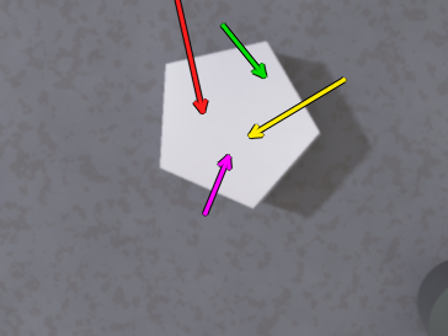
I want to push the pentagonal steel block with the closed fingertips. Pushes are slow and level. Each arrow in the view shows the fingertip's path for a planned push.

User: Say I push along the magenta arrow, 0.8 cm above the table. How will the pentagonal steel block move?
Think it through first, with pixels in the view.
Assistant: The push goes from [205, 213] to [228, 157].
In the view, it goes mostly up.
The center of mass is at [238, 125].
The push's line passes through the center of mass.
Pushing up, through the center of mass, slides it with almost no turn.
Answer: It slides along with almost no turn.
